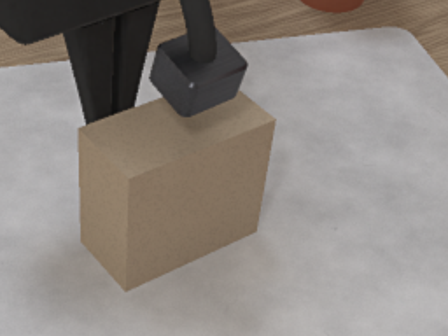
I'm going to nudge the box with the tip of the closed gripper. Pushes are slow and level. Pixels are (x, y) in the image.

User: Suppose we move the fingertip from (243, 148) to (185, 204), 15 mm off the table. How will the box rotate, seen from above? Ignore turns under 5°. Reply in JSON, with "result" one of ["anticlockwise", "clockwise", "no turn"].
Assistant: {"result": "no turn"}
